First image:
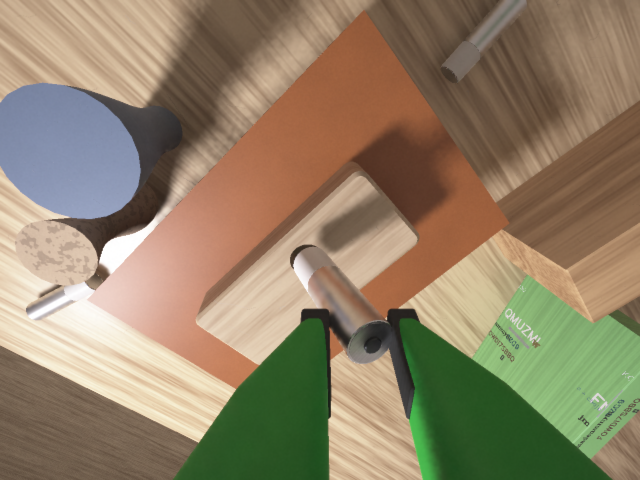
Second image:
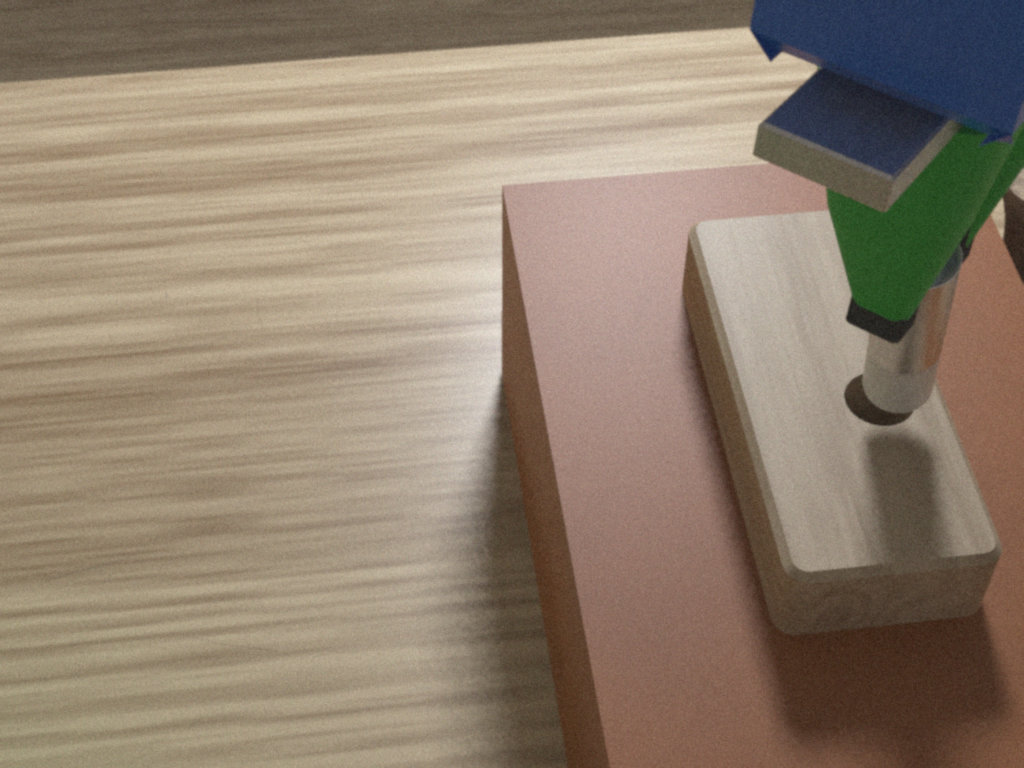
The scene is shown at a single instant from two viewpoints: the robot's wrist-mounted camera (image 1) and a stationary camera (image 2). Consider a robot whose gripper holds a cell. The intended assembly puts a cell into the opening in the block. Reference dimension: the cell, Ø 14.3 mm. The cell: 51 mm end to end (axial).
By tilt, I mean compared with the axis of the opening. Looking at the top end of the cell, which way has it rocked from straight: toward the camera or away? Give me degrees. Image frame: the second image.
Toward the camera, 15°

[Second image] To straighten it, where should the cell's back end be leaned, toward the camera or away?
It should be leaned away from the camera.

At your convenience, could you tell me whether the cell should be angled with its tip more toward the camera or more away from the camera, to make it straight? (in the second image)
Toward

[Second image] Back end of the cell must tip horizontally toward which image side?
Right

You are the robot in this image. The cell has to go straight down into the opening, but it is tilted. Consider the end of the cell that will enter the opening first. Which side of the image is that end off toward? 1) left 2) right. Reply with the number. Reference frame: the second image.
2

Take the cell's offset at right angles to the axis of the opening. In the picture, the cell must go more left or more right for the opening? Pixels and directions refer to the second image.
More left

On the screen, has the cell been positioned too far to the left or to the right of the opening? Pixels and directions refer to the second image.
It has been positioned too far to the right.

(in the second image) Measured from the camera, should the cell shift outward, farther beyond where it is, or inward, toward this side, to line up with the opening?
Outward

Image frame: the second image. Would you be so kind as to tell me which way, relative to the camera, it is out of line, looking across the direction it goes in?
Toward the camera
